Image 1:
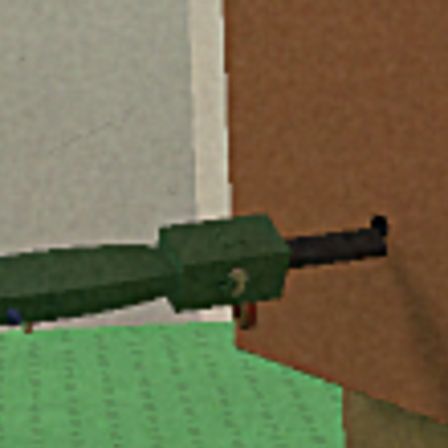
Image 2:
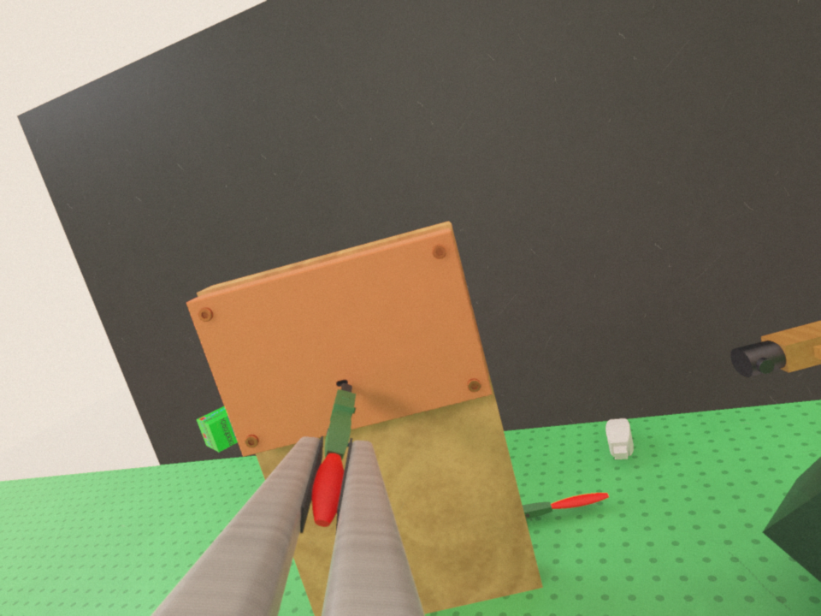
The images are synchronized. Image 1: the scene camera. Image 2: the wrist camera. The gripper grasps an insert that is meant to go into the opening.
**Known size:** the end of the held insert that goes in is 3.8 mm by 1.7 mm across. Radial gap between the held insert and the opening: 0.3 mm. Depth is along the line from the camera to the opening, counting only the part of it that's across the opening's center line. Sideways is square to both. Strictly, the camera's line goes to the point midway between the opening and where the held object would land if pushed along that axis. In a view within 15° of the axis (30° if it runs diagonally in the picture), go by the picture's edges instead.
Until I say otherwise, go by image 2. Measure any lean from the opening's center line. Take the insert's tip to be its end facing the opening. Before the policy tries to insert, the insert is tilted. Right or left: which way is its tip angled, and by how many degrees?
Left, 3 degrees
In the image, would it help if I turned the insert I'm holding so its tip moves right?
Yes
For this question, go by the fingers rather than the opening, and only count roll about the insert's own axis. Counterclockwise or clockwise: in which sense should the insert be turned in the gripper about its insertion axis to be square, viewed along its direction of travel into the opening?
Counterclockwise
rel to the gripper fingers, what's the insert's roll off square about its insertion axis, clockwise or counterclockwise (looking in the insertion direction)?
clockwise
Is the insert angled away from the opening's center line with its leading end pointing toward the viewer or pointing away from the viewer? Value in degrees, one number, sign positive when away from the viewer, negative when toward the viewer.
0
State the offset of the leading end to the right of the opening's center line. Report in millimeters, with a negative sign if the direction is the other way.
2.1
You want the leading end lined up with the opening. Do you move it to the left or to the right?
Left
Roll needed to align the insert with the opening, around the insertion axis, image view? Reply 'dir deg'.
ccw 32
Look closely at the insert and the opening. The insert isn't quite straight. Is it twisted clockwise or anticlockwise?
clockwise
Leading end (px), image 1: (379, 241)
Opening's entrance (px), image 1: (379, 226)
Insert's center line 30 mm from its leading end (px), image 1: (99, 278)
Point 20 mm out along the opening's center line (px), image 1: (191, 242)
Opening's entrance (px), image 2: (342, 383)
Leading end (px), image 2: (347, 386)
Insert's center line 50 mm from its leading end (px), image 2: (333, 460)
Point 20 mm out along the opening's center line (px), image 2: (333, 405)
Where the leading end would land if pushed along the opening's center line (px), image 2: (347, 385)
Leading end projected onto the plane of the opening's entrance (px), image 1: (386, 241)
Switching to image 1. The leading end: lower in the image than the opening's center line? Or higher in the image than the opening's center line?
Lower
